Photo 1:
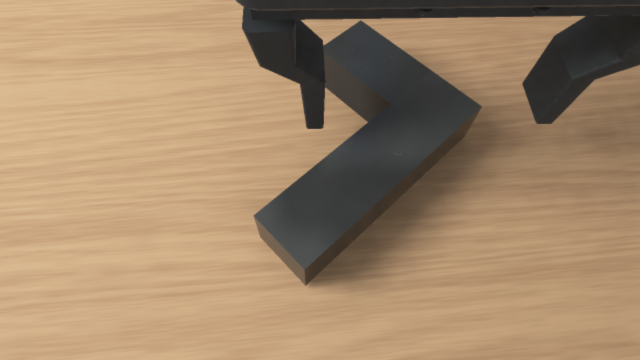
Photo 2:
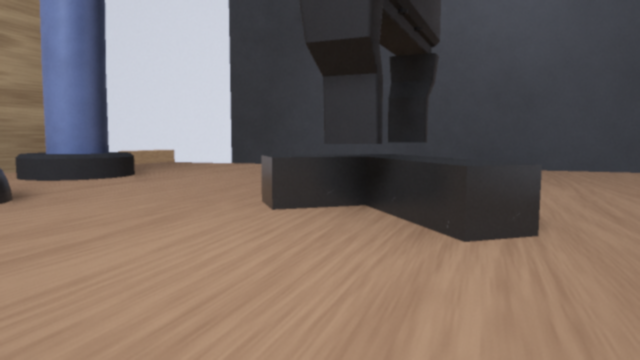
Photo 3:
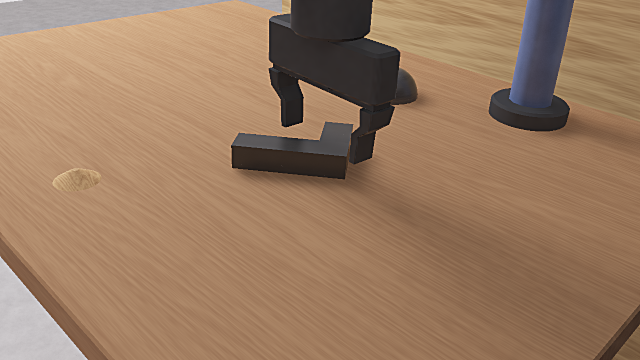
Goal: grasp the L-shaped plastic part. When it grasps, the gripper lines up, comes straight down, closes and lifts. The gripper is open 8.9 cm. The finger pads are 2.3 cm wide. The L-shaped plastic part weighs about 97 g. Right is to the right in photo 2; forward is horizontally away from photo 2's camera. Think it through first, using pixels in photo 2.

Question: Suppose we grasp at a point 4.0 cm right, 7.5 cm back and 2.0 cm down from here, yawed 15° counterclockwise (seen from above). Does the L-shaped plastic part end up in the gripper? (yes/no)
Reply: Open fingertips: (601, 234) and (502, 190)
Their height above the table: 1.0 cm
Way in: clear.
The fingers overlap it by 1.4 cm from their tips.
They meet a corner or a slope.
That's too steep for friction to hold.
Answer: no
